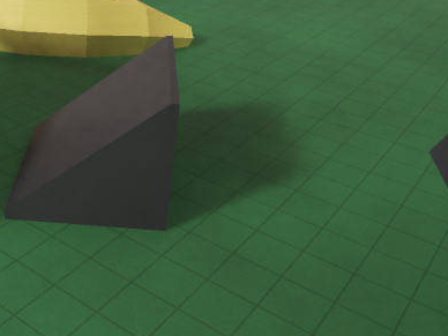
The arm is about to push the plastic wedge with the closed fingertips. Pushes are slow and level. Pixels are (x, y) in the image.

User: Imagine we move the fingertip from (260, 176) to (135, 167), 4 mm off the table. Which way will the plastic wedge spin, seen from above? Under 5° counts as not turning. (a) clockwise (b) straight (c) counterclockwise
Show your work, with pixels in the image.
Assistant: In the image, it goes mostly left.
The center of mass is at (114, 140). Projected to the push's height, it's at (113, 165).
The push's line passes through the center of mass.
Pushing left, through the center of mass, slides it with almost no turn.
Answer: b
